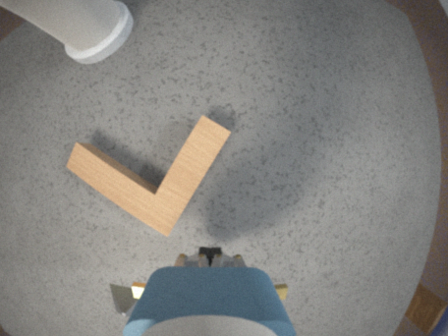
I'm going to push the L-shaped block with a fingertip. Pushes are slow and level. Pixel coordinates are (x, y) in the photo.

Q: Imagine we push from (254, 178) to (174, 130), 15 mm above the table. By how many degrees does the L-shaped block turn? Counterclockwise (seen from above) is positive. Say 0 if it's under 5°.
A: 38
